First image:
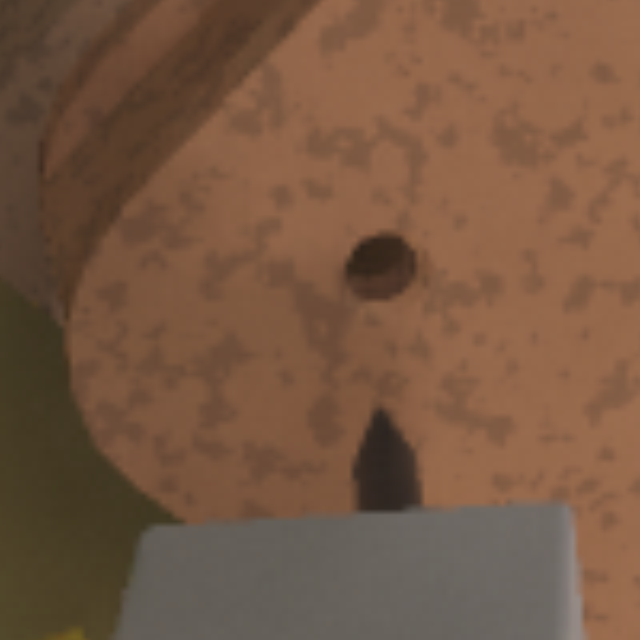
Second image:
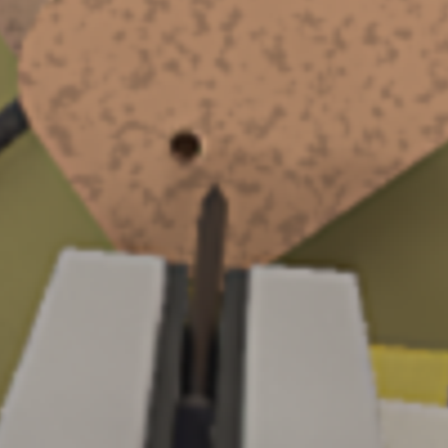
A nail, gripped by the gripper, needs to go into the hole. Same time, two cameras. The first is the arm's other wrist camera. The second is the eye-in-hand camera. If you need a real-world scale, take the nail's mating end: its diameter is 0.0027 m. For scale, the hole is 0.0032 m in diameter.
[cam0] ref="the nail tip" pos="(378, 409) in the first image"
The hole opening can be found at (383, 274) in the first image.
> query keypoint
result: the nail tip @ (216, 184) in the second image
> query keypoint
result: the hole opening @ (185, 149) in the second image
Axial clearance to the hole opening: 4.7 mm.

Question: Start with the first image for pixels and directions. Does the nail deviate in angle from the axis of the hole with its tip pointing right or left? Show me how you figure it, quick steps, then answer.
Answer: Tip at (378, 409)
10 mm back along its center line: (396, 558)
If it were straight, that would be at (427, 552)
The difference has a component of 31.3 px left
At about 25.99 px/mm, that's 31.3 / 25.99 = 1.2 mm
Its tail end leans asin(1.2 / 10) = 7° that way, so its tip points right
=> Right
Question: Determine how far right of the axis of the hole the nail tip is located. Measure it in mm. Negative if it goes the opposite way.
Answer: -2.1
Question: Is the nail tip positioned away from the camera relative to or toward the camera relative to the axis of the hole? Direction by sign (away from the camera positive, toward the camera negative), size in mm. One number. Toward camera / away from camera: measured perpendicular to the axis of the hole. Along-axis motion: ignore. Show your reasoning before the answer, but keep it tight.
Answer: The first image: tip at (378, 409), hole at (383, 274)
The second image: tip at (216, 184), hole at (185, 149)
Let g be the gap along the axis, d the offset away from the first image's camera, and s the offset to the right in the first image
s ≈ -2.1 mm
In the first image it looks 5.0 mm out along the axis: 0.54 g + 0.84 d + 0.01 s = 5.0
In the second image it looks 3.4 mm across the axis (right is positive): 0.96 d - 0.27 s = 3.4
Solving: g = 4.7 mm, d = 3.0 mm
=> 3.0
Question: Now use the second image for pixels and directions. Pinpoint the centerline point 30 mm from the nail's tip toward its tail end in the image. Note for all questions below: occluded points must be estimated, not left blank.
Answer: (198, 383)
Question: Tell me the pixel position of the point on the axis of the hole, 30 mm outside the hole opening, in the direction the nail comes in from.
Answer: (163, 282)
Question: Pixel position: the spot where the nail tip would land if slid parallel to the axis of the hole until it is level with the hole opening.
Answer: (217, 166)
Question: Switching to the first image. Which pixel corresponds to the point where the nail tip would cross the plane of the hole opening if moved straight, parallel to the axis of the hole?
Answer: (358, 348)
